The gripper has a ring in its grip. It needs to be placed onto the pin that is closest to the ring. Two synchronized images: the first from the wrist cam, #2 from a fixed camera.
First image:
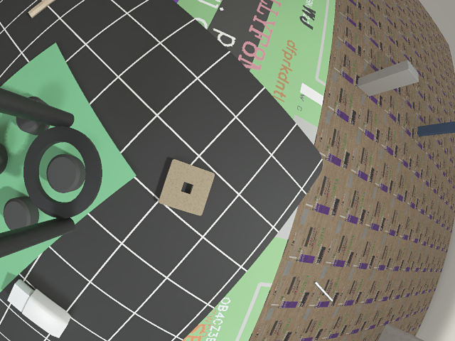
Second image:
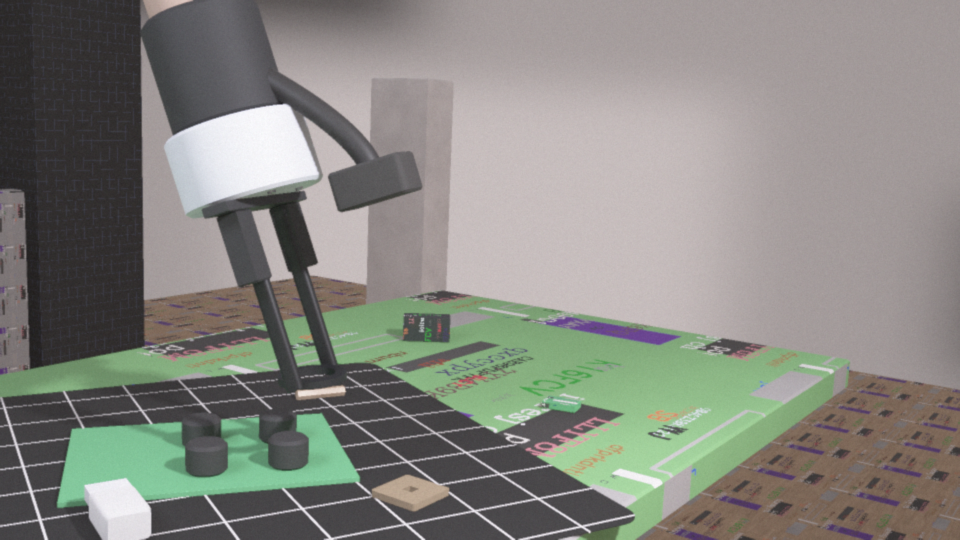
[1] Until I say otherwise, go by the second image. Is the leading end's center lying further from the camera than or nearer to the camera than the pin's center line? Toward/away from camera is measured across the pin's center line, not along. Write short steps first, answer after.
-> The second image: leading end at [312, 380], pin at [288, 436]
The first image: leading end at [62, 172], pin at [61, 173]
Let g be the gap along the axis, d the offset away from the second image's camera, and s the offset to the right in the second image
s ≈ 13.9 mm
In the second image it looks 32.7 mm out along the axis: 0.95 g + 0.32 d = 32.7
In the first image it looks -0.6 mm across the axis (down is positive): -0.9 d - 0.44 s = -0.6
Solving: g = 36.5 mm, d = -6.1 mm
Final answer: nearer
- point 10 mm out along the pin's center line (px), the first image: [55, 173]
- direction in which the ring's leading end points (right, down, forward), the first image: [-0.26, -0.02, 0.96]
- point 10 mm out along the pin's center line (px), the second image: [288, 420]
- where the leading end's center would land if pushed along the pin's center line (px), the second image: [311, 439]
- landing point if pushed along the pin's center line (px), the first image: [83, 172]

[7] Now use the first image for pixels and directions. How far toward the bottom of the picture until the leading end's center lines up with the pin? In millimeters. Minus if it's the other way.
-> +0.6

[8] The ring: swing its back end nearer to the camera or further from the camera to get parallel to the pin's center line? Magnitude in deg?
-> 4° nearer

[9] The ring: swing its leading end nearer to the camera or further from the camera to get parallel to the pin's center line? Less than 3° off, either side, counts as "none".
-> further
